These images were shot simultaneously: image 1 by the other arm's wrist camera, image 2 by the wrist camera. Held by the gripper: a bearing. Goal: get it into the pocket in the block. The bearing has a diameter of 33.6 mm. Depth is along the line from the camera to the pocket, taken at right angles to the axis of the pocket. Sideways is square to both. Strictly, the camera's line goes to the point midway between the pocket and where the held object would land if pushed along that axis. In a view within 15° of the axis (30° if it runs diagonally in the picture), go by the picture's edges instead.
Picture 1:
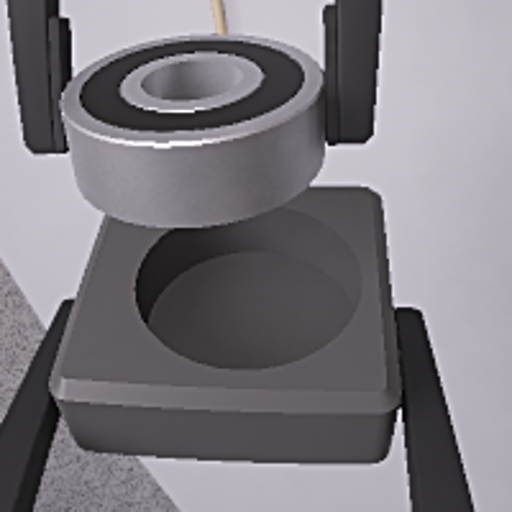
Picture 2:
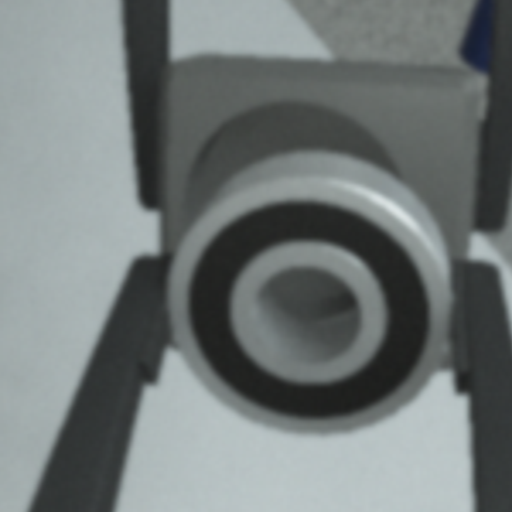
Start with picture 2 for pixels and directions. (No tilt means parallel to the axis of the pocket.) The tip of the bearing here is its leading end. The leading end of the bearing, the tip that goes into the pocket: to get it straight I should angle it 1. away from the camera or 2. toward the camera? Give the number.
1

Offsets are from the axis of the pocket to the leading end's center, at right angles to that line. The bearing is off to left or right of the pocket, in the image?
Right

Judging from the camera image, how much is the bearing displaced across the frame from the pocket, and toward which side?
6.7 mm toward the right

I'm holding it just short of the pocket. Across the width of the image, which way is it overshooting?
To the right.

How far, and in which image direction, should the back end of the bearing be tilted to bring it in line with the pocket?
3.5° to the left
